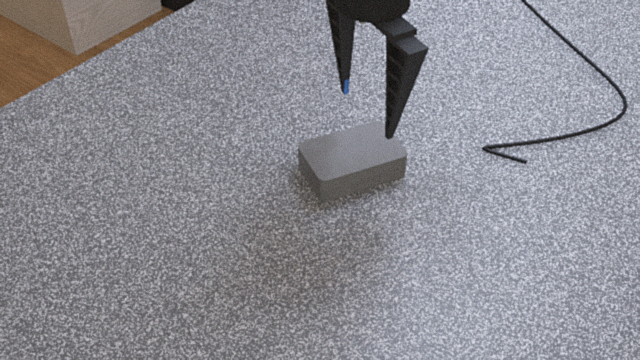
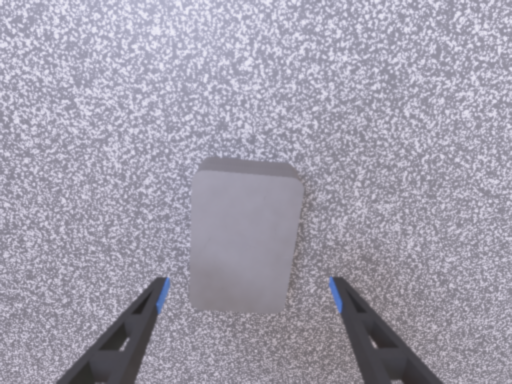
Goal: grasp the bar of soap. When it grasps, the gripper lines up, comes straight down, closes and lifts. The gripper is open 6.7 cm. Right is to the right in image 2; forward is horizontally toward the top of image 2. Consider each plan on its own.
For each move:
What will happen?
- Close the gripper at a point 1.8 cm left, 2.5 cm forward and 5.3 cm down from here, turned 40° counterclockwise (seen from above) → It slips out as the fingers close.
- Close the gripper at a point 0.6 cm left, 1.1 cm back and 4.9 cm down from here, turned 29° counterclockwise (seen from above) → A finger hits the bar of soap on the way in.
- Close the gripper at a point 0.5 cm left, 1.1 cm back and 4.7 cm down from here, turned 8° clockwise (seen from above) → It's held firmly, and lifts cleanly.
